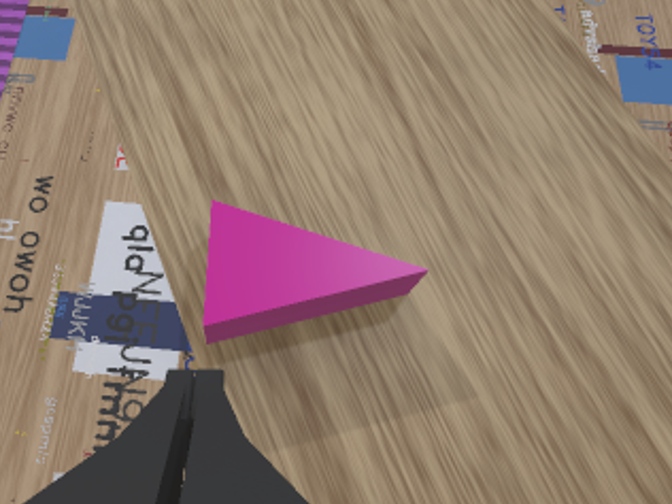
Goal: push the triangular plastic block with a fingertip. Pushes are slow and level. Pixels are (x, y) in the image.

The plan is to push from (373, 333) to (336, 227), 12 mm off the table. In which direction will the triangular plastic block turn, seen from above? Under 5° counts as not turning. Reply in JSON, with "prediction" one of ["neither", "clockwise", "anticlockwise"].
{"prediction": "anticlockwise"}
